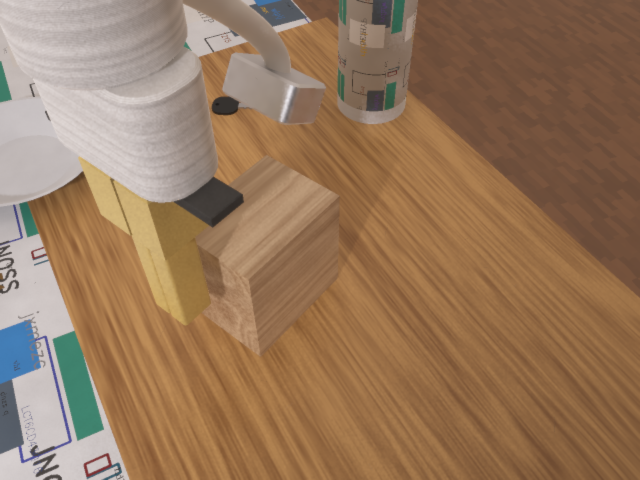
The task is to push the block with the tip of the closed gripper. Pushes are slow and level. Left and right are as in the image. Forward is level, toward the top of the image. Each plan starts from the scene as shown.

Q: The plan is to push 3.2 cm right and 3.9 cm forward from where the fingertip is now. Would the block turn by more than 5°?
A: No.

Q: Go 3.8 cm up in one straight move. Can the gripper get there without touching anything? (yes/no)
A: yes

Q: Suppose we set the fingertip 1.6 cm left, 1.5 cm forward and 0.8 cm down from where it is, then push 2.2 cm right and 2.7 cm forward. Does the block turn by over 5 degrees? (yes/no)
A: yes

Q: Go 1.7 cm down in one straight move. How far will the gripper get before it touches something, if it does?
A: All the way

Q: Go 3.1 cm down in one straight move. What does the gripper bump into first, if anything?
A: Nothing

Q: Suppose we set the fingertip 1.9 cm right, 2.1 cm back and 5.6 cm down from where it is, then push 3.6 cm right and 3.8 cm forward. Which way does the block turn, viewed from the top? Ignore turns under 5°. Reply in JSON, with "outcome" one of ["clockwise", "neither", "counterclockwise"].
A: {"outcome": "counterclockwise"}

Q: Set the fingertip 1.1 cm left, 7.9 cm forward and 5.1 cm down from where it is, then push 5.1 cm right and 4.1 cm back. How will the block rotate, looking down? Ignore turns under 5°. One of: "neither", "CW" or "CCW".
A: CCW

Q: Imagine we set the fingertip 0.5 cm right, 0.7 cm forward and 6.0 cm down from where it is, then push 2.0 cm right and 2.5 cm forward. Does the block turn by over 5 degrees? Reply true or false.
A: false

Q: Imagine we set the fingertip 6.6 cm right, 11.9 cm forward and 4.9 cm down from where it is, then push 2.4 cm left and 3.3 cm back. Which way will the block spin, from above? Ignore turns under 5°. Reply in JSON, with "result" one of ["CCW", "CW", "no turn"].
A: {"result": "CCW"}

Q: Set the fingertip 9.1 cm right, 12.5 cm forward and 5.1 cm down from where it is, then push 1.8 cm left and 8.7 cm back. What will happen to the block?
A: It slides, and turns clockwise by about 20° (seen from above).

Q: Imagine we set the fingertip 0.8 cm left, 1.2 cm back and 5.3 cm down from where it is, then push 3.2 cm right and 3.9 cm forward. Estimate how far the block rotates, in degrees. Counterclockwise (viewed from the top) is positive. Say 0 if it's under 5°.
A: 0

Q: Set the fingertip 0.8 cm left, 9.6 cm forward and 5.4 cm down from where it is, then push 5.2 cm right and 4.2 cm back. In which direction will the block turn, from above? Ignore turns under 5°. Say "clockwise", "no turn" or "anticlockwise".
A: no turn
